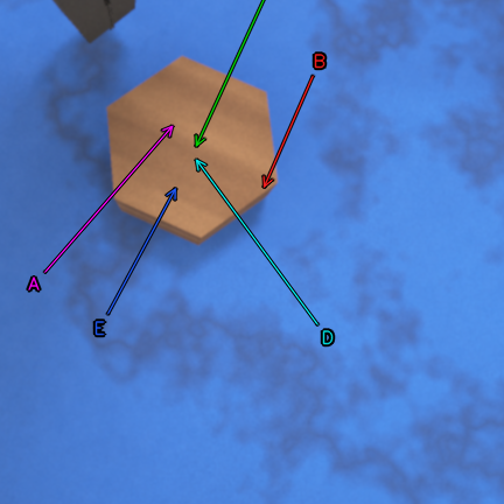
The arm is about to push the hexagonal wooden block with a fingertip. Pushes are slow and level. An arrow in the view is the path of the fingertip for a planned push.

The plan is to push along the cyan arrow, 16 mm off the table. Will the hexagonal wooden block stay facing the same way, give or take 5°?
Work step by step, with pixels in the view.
The push goes from (317, 324) to (196, 160).
In the view, it goes mostly up.
The center of mass is at (190, 154).
The push's line passes through the center of mass.
Pushing up, through the center of mass, slides it with almost no turn.
Answer: Yes
